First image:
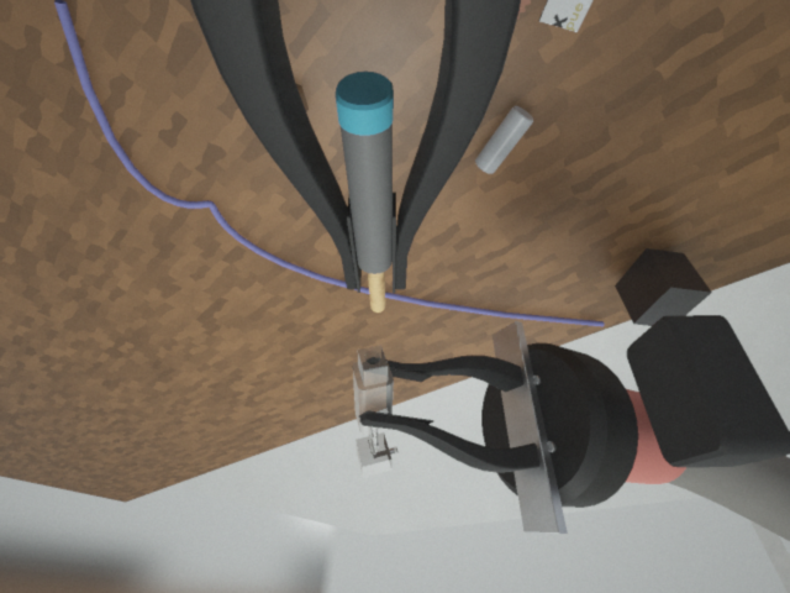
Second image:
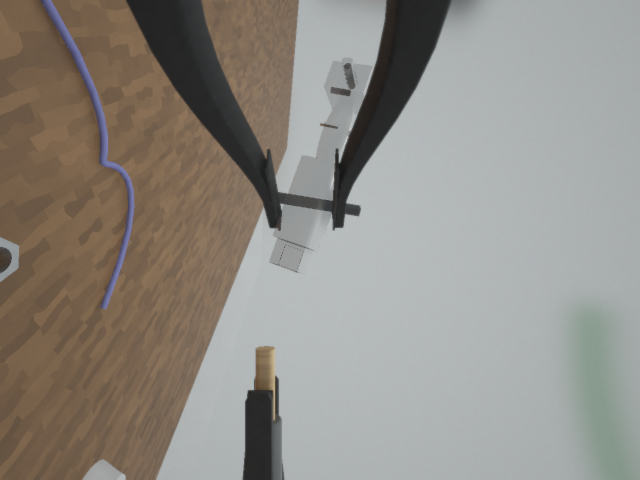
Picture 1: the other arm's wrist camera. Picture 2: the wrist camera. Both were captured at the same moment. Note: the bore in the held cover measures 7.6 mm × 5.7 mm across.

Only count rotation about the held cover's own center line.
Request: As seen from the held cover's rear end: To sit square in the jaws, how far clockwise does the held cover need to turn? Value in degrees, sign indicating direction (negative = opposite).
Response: -16
